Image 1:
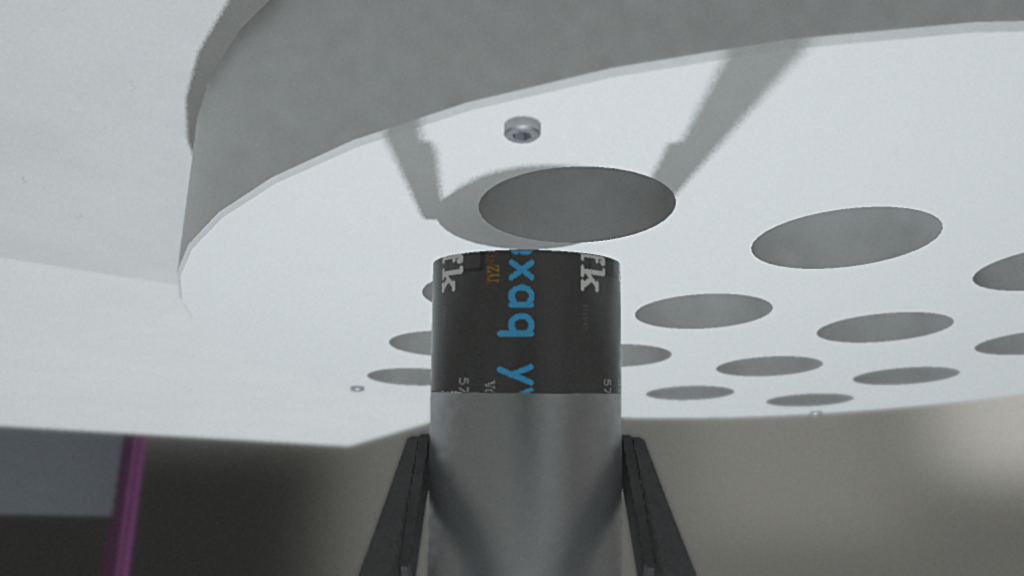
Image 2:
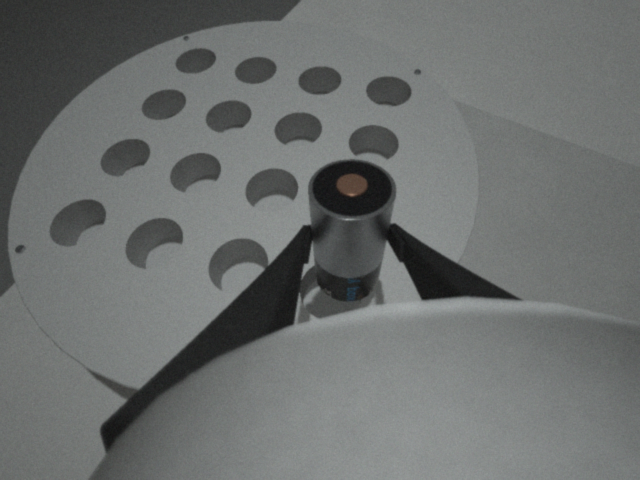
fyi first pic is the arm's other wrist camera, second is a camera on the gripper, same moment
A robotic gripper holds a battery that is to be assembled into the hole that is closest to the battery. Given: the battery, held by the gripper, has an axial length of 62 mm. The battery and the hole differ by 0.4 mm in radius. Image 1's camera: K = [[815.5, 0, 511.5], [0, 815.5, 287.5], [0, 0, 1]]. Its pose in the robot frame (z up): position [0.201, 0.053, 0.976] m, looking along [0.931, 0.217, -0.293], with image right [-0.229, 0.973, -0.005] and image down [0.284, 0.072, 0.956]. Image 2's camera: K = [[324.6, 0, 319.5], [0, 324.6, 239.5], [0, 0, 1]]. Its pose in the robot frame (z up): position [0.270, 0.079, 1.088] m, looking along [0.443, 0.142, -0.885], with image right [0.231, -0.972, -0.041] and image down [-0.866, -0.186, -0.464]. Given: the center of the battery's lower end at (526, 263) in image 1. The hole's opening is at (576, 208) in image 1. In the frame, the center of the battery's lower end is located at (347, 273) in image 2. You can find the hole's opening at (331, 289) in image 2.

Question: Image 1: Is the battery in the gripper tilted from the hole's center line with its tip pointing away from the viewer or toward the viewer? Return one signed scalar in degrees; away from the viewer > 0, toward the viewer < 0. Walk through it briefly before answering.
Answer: If it were straight, the battery would be seen about 71° from end-on
It's seen about 82° from end-on
Its rear end leans 82 - 71 = 11° away from the viewer, so its tip points toward the viewer
=> -11

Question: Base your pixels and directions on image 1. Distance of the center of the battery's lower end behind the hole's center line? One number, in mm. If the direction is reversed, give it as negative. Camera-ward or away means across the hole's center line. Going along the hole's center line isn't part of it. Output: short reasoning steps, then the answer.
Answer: Image 1: tip at (526, 263), hole at (576, 208)
Image 2: tip at (347, 273), hole at (331, 289)
Let g be the gap along the axis, d the offset away from image 1's camera, and s the offset to the right in image 1
s ≈ -8.8 mm
In image 1 it looks 9.4 mm out along the axis: 0.92 g + 0.38 d + 0.01 s = 9.4
In image 2 it looks 8.0 mm out along the axis: 0.32 g + 0.95 d - 0.03 s = 8.0
Solving: g = 8.1 mm, d = 5.4 mm
=> 5.4

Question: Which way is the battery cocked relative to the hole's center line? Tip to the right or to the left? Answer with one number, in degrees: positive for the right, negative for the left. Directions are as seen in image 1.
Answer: 1
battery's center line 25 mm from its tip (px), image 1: (525, 406)
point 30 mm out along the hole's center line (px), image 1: (579, 380)
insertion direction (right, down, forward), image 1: [0.01, -0.96, 0.29]
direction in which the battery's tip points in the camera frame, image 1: [0.01, -0.99, 0.12]
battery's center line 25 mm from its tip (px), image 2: (348, 244)
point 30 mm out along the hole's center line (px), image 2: (330, 267)
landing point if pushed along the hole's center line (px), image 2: (346, 278)
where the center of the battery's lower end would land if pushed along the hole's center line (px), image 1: (526, 221)
